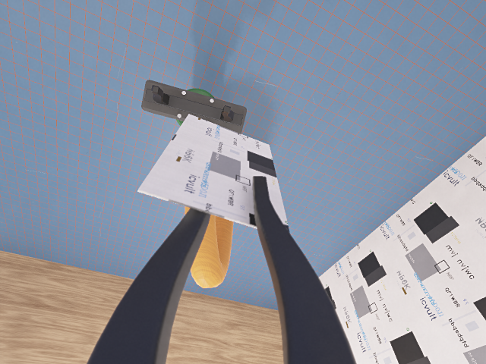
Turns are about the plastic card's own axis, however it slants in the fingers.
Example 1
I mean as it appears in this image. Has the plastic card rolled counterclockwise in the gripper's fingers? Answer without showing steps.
No

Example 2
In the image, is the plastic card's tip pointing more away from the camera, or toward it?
Away

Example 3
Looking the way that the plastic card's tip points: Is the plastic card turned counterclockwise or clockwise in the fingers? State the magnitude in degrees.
Clockwise, 22 deg

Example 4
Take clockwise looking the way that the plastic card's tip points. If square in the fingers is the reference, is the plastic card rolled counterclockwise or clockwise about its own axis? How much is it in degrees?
Clockwise, 22 deg

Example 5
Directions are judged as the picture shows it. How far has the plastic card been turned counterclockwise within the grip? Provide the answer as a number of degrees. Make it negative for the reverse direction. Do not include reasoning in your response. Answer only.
-22
